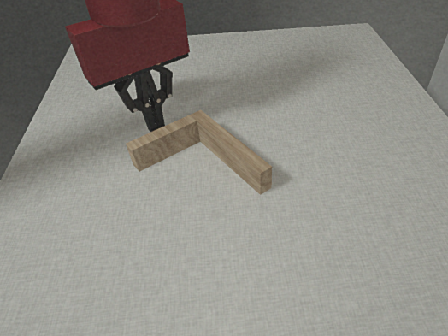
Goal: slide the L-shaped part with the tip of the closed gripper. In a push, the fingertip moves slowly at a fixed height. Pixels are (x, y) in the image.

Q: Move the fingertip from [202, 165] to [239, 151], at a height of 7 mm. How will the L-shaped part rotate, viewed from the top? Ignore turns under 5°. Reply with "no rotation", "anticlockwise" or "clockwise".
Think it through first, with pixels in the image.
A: In the image, it goes mostly right.
The center of mass is at [203, 146]. Projected to the push's height, it's at [204, 152].
The push's line passes below the center of mass.
Pushing right, below the center of mass, turns it counterclockwise.
Answer: anticlockwise
